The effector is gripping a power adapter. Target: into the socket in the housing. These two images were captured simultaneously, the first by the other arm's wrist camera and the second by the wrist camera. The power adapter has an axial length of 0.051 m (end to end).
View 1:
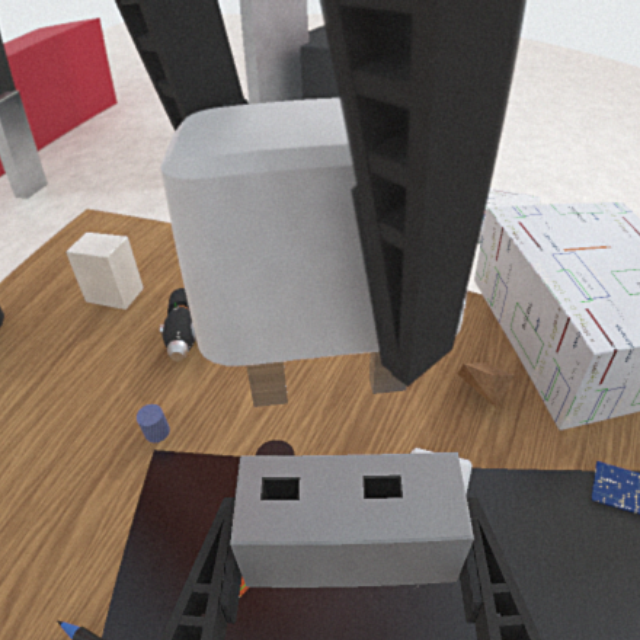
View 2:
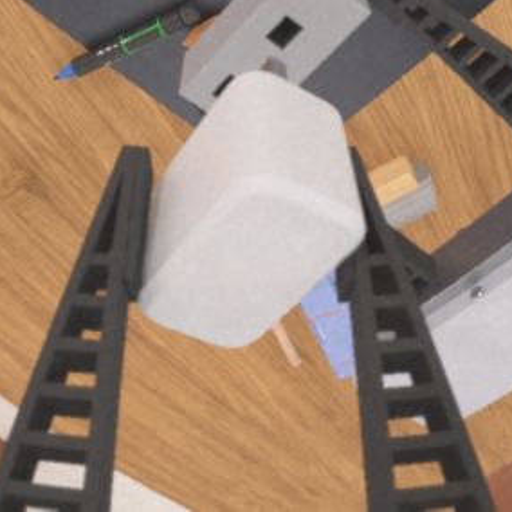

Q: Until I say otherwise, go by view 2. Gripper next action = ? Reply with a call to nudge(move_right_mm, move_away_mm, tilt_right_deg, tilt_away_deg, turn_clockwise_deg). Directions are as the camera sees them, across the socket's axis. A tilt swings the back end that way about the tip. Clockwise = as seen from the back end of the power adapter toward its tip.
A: nudge(3.5, 3.3, 0, 0, 7)

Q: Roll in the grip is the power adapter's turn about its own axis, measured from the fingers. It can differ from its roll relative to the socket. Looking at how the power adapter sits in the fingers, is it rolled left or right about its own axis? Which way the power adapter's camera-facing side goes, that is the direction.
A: right

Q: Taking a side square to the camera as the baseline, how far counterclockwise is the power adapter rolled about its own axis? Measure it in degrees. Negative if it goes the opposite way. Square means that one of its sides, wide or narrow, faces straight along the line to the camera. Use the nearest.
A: -33
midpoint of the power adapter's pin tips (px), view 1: (329, 392)
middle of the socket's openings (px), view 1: (331, 488)
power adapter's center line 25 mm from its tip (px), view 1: (326, 281)
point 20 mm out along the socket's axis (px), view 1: (329, 427)
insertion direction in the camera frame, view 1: [0.00, 0.70, 0.72]
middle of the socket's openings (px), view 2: (256, 62)
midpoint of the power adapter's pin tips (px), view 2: (242, 105)
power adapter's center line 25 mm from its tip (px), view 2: (244, 177)
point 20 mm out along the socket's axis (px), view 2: (258, 106)
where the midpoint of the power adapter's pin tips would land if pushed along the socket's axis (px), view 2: (242, 51)
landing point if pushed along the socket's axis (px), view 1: (332, 470)

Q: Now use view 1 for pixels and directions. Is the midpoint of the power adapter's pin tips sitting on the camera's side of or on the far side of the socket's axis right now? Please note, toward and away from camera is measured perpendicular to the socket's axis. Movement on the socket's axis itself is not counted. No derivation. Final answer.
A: far side

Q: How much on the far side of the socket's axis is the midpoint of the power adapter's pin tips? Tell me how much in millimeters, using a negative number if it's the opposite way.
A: 4.8
